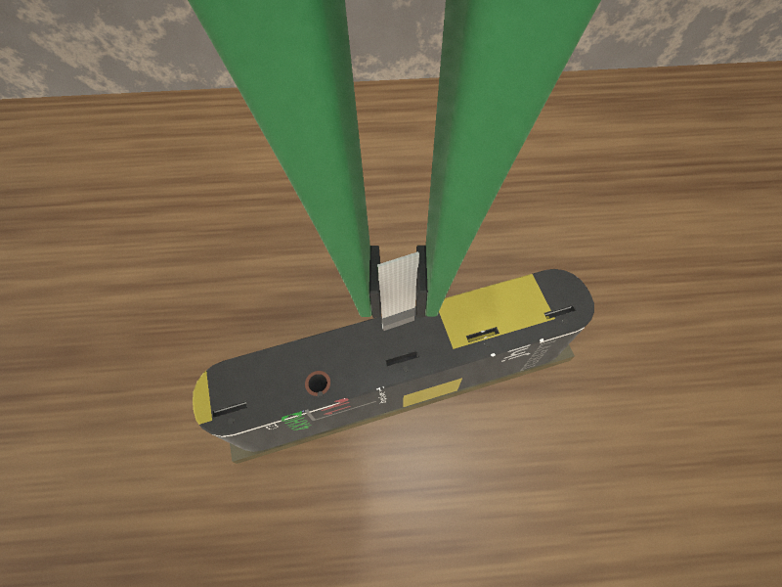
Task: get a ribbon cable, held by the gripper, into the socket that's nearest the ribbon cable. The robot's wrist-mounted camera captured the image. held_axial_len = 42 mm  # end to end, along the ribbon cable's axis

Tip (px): (398, 324)
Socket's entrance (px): (402, 358)
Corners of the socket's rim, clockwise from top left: (385, 360), (416, 351), (418, 356), (387, 365)
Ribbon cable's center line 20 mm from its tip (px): (398, 298)
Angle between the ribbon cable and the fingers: 1°
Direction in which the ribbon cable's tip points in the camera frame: [0.01, 0.44, 0.90]
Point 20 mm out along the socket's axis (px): (402, 338)
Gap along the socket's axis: 2.2 cm
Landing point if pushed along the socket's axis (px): (398, 346)
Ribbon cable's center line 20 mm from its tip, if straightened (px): (398, 296)
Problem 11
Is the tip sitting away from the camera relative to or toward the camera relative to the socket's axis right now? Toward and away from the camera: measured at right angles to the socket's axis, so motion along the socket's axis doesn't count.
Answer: Away
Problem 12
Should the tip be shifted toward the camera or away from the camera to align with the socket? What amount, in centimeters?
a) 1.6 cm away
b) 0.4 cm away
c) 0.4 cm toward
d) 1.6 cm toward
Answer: c
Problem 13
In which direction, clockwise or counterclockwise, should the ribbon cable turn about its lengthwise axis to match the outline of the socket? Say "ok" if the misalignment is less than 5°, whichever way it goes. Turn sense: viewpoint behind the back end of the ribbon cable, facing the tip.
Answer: ok
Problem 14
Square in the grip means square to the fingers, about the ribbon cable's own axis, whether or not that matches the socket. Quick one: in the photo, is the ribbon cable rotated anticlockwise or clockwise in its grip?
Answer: It's rotated anticlockwise in its grip.
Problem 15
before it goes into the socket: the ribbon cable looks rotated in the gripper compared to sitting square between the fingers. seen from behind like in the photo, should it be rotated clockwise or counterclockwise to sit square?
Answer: clockwise
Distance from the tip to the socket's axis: 0.5 cm
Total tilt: 1°
